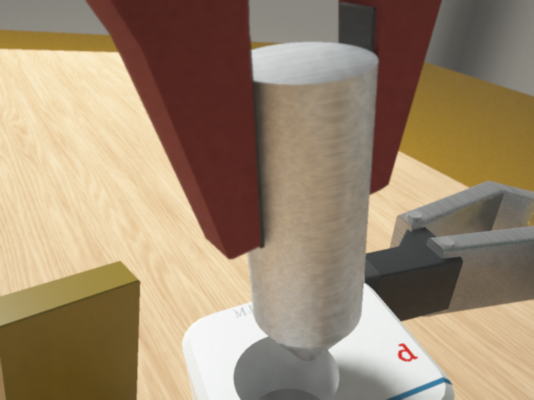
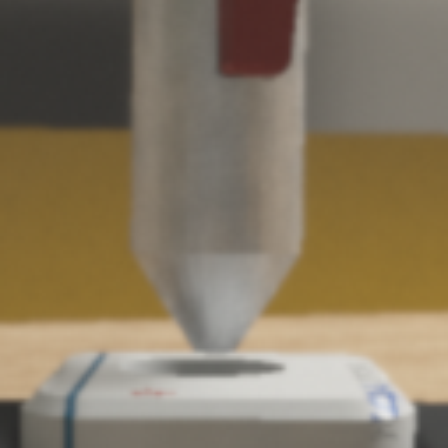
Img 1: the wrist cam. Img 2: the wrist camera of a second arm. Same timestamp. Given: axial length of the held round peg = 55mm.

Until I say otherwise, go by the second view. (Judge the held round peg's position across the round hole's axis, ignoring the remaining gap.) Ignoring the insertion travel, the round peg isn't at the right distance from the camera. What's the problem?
It's too close to the camera.
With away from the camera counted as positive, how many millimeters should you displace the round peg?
5.1 mm
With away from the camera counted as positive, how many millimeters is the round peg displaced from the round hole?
-5.1 mm
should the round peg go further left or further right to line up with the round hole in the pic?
further left
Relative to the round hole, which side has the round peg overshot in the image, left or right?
Right
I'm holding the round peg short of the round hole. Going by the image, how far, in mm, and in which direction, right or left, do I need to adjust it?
1.3 mm, left
